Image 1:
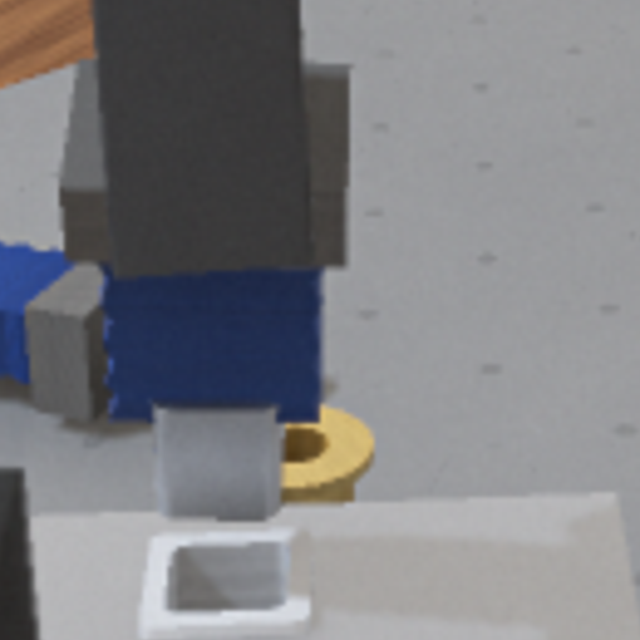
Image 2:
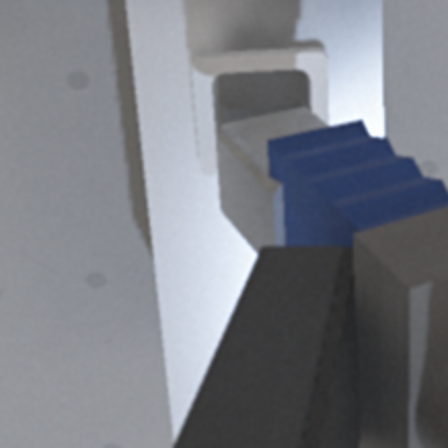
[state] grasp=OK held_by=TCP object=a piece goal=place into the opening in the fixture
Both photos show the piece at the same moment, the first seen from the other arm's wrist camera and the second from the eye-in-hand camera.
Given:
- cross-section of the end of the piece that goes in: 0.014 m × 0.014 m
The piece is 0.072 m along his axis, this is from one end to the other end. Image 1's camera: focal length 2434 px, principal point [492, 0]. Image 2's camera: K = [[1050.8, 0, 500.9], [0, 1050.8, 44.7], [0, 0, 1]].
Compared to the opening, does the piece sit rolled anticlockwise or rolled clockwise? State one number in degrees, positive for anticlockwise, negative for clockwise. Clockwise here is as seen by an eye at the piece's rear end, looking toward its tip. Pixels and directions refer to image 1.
-1
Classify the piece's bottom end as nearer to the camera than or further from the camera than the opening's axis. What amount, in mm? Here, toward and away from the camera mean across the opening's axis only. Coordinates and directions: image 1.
nearer, 0.1 mm
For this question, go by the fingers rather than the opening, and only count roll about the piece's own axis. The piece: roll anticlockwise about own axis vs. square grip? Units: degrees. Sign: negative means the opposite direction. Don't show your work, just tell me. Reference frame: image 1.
-2
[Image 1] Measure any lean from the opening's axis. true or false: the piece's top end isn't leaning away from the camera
true
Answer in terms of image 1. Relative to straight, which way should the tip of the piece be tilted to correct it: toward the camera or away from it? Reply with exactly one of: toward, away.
toward
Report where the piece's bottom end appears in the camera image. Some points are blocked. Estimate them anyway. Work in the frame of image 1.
[221, 473]
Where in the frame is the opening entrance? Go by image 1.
[228, 576]
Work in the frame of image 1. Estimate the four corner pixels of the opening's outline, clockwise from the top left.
[171, 545], [290, 541], [287, 608], [162, 614]
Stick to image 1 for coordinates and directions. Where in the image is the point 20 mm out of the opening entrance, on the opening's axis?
[218, 425]
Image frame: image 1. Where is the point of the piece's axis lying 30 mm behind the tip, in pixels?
[215, 298]
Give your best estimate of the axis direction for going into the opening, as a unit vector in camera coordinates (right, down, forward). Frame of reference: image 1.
[0.01, 0.94, 0.34]
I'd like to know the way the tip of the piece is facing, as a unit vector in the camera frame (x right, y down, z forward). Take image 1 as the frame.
[-0.05, 0.75, 0.66]
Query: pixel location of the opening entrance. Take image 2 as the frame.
[263, 114]
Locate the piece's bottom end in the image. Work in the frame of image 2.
[265, 160]
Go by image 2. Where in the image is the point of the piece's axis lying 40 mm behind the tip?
[410, 303]
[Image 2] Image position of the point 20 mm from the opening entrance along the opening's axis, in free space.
[265, 182]
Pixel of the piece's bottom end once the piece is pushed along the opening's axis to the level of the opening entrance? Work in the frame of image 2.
[264, 114]
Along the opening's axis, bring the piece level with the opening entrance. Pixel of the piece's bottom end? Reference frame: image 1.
[228, 577]
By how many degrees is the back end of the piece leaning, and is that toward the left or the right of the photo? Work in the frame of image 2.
22°, toward the right.
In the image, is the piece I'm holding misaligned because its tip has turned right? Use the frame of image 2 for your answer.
No
